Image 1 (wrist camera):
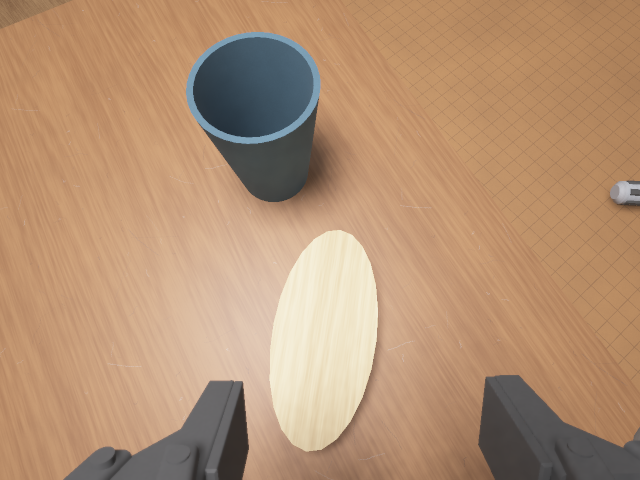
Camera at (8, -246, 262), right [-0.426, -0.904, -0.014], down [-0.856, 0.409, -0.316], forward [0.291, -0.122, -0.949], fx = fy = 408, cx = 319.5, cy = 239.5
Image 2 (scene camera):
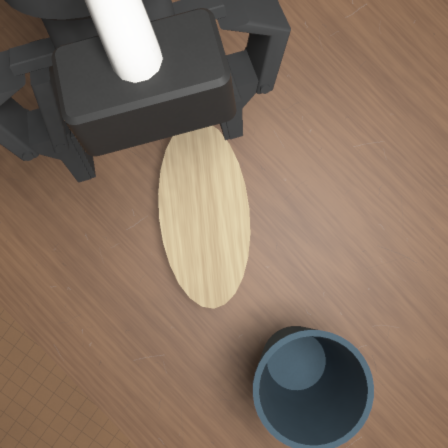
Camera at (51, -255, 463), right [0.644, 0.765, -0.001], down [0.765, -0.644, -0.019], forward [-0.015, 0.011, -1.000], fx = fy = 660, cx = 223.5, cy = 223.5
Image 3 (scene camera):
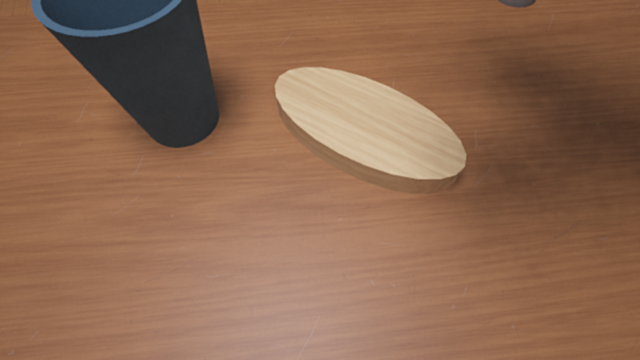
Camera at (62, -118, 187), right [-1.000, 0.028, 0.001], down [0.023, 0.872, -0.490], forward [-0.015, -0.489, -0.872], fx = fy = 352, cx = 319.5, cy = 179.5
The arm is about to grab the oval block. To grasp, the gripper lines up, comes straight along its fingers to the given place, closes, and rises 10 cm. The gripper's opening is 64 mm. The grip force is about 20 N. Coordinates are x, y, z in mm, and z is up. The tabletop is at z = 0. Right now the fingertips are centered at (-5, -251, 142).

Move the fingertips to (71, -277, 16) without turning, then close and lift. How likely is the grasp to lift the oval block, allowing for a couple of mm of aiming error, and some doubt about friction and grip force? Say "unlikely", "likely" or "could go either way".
likely

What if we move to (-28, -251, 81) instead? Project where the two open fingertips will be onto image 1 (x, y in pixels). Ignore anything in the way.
(296, 458) and (457, 455)

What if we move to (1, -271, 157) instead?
(302, 360) and (562, 355)

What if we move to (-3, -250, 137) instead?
(244, 409) and (469, 405)

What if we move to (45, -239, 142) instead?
(149, 272) and (358, 268)

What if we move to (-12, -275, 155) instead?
(338, 403) and (601, 398)

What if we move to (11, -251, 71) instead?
(262, 366) and (405, 363)
